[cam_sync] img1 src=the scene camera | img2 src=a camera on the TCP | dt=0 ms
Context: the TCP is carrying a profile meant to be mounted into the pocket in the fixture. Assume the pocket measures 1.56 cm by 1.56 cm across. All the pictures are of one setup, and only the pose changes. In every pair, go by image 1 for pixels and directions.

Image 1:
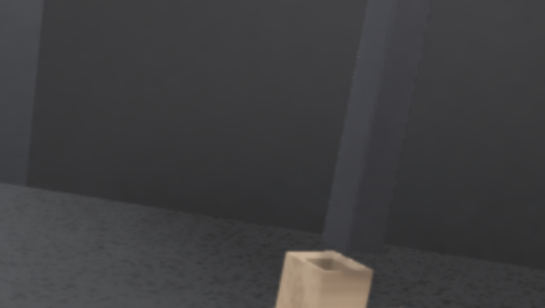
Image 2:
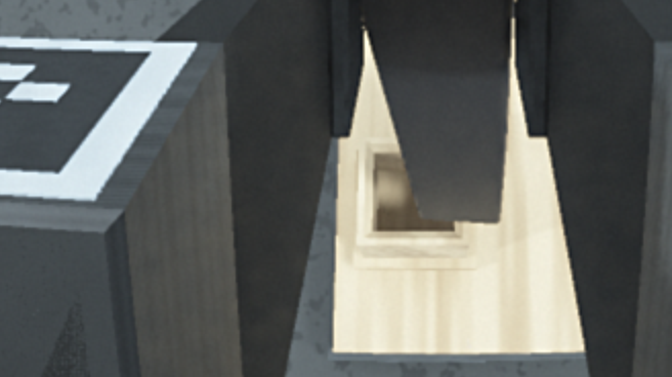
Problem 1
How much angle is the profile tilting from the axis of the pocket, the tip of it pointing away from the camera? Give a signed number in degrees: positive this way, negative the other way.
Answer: -3
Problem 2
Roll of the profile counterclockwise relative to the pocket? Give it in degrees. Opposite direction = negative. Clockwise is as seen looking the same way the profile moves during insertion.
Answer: -5
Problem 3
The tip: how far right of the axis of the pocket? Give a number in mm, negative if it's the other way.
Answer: +6.2
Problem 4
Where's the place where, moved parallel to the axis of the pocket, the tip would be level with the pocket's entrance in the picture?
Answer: (347, 270)
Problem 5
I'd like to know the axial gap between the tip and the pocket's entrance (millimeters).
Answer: 7.8

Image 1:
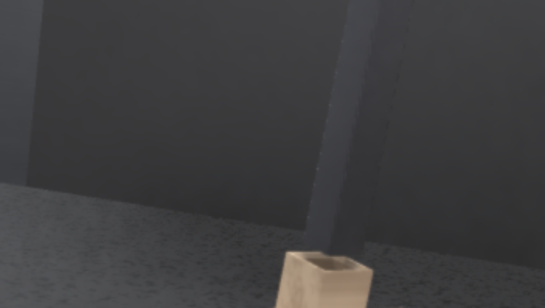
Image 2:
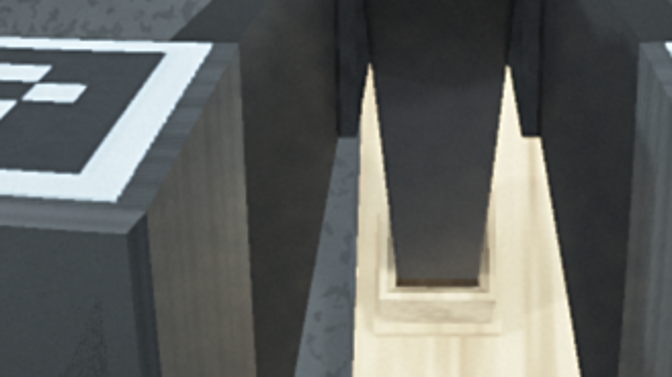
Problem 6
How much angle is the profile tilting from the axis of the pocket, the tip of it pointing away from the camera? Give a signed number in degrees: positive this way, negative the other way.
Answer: 0
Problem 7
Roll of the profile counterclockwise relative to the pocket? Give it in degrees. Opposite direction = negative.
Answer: 0
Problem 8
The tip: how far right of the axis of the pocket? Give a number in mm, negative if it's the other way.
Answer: 0.0
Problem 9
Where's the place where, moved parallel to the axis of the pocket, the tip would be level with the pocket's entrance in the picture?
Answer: (329, 261)
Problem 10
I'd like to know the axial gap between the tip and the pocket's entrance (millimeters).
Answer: 4.2

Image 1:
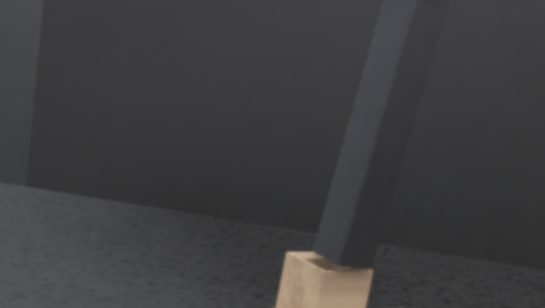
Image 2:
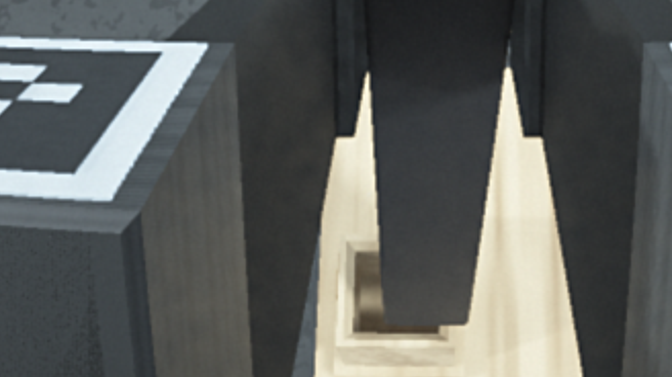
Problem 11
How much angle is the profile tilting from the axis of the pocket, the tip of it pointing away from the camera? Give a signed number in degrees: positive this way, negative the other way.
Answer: -3
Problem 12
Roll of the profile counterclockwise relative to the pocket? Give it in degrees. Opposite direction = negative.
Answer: 0
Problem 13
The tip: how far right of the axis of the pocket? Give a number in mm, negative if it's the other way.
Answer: +3.8
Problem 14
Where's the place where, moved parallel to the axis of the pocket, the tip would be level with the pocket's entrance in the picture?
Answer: (340, 266)
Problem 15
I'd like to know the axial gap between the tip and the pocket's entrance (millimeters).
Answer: 2.1

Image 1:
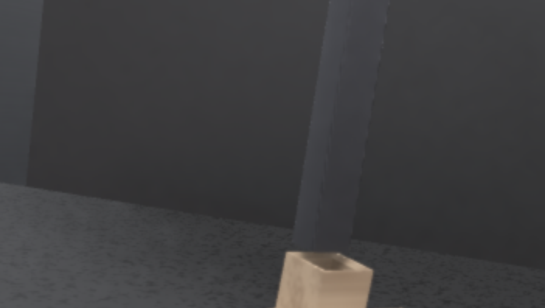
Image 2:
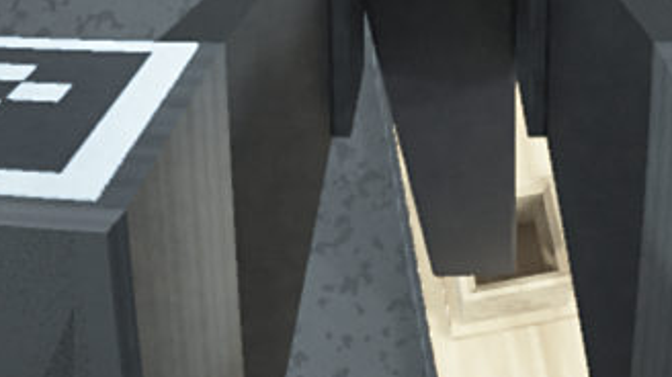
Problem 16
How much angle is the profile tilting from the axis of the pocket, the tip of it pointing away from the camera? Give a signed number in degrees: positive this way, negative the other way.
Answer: -3
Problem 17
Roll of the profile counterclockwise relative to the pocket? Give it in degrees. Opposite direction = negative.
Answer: -9
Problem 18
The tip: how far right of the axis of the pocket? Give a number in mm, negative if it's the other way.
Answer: -4.0
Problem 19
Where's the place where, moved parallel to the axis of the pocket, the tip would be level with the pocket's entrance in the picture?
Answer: (318, 254)
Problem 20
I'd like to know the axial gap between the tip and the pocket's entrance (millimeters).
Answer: 2.7
